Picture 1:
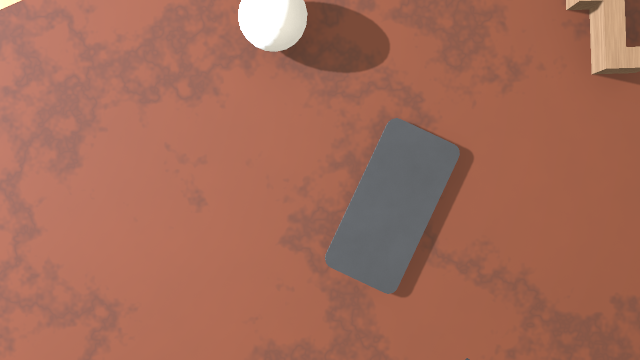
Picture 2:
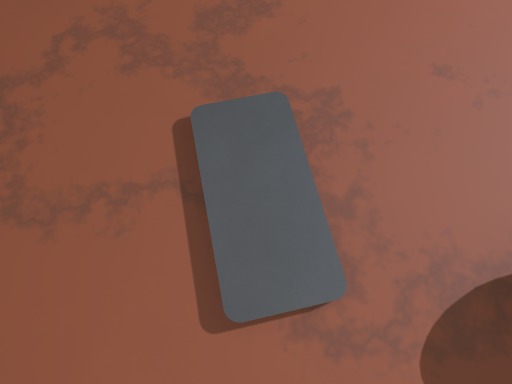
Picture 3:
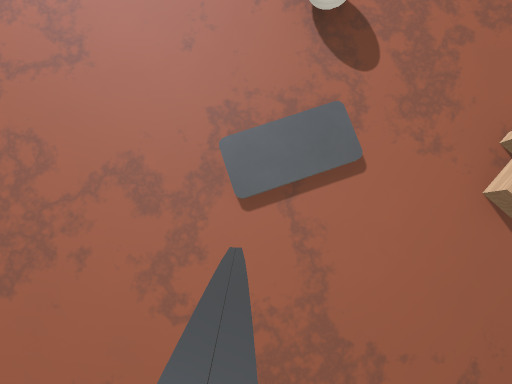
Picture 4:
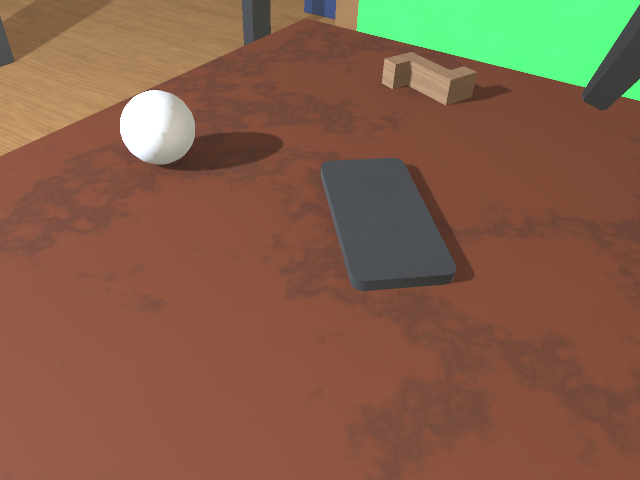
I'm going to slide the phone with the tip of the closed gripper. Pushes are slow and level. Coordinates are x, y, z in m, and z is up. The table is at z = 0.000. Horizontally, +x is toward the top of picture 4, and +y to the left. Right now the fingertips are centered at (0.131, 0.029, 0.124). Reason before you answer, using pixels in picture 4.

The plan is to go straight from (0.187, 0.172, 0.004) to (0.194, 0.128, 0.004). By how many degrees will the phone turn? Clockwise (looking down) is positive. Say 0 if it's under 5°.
Center of mass: (380, 215)
Path: (302, 220) to (364, 216)
The line of the push goes through the center of mass.
That leaves almost no lever to turn it.
Answer: 0
